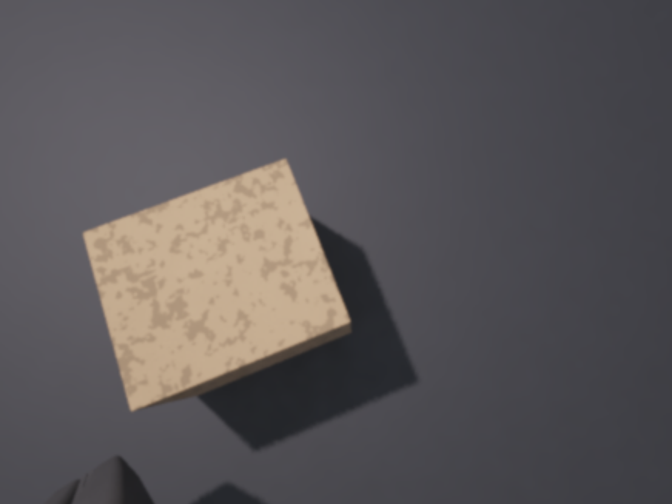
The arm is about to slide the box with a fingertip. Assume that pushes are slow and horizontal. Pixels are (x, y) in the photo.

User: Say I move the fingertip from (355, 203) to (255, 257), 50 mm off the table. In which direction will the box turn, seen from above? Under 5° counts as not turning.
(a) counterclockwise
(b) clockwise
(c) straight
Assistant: c
